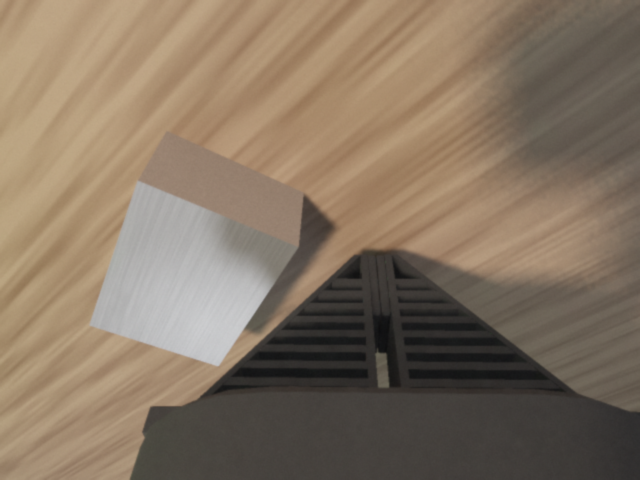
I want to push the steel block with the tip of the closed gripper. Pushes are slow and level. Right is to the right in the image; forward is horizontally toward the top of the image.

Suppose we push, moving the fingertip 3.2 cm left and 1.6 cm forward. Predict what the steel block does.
It slides, and turns counterclockwise by about 35° (seen from above).
